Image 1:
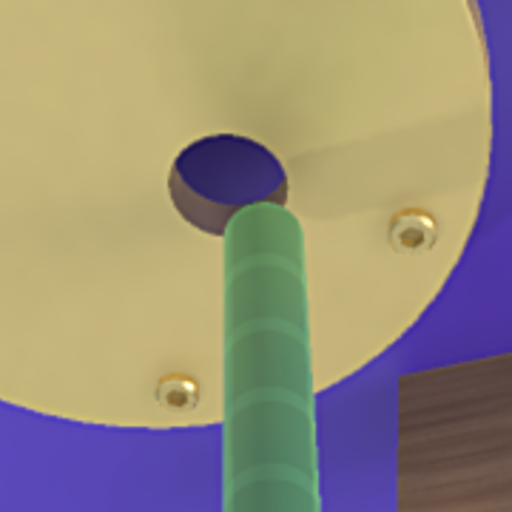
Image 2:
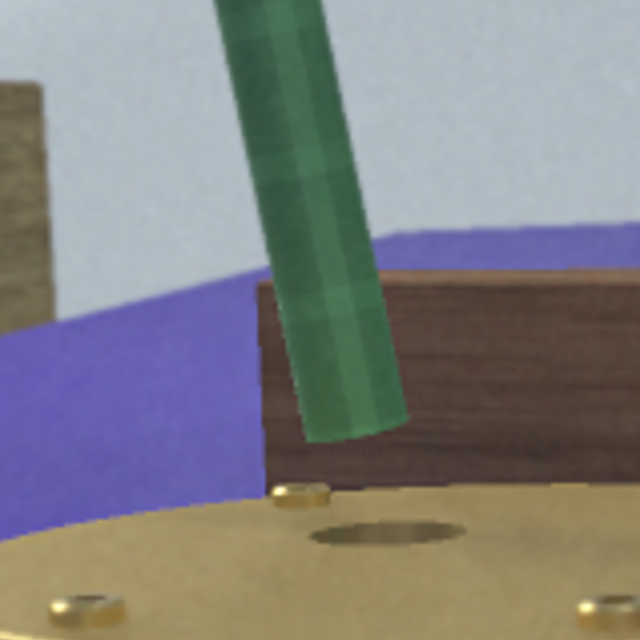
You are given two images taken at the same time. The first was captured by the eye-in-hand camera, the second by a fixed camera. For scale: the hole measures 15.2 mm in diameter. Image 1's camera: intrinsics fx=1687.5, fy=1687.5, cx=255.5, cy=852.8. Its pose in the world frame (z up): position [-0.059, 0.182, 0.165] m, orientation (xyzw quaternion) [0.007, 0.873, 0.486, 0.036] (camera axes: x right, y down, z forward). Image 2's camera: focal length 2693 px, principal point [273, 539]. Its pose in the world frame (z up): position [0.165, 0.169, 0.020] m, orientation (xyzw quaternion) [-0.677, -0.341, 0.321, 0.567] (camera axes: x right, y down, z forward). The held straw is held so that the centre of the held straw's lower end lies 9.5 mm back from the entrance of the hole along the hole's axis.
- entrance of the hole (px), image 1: [228, 187]
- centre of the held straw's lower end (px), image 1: [263, 240]
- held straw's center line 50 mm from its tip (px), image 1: [271, 493]
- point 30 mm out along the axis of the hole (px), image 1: [211, 351]
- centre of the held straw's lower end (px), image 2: [357, 430]
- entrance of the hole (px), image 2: [387, 533]
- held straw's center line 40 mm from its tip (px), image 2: [270, 14]
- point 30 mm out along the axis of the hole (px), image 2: [374, 215]
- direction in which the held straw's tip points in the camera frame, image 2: [0.21, 0.96, 0.17]
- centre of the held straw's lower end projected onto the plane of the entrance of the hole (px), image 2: [361, 527]
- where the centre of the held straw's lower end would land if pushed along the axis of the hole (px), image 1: [268, 191]
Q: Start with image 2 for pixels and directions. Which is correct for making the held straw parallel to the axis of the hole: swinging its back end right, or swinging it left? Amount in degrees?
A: right, 9°
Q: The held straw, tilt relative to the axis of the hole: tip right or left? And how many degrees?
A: right, 9°
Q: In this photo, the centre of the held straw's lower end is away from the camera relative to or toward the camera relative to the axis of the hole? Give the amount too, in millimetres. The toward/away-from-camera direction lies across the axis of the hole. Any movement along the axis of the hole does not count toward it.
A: away, 4.4 mm
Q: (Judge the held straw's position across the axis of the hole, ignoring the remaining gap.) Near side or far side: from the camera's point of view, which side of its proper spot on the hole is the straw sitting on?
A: Far side
